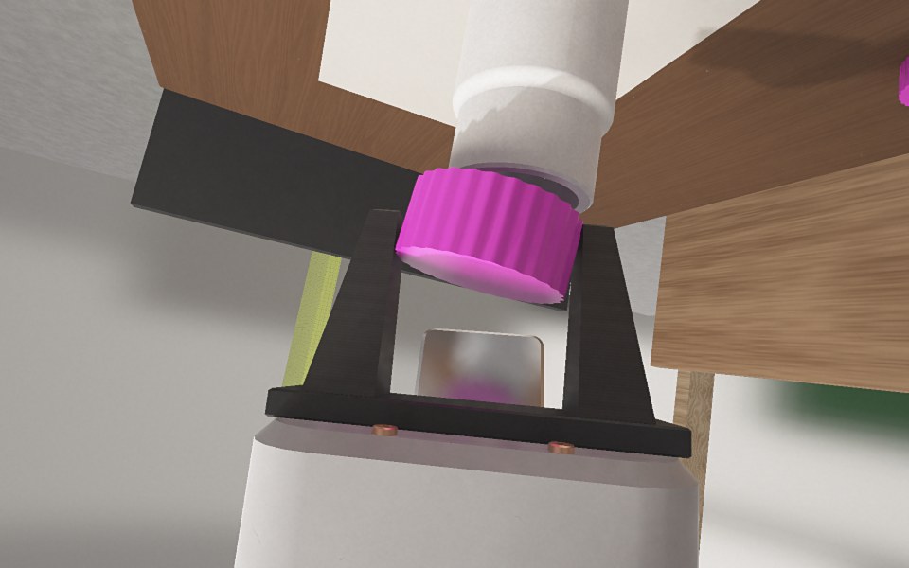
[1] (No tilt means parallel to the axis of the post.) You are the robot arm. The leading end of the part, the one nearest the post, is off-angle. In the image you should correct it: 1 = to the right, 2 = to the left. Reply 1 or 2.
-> 2

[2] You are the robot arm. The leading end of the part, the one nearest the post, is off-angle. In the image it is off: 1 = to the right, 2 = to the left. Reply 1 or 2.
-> 1

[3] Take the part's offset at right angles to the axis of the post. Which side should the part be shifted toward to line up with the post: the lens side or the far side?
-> the far side

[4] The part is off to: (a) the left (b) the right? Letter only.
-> a

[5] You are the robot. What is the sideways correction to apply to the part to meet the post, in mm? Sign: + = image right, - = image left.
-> +4 mm
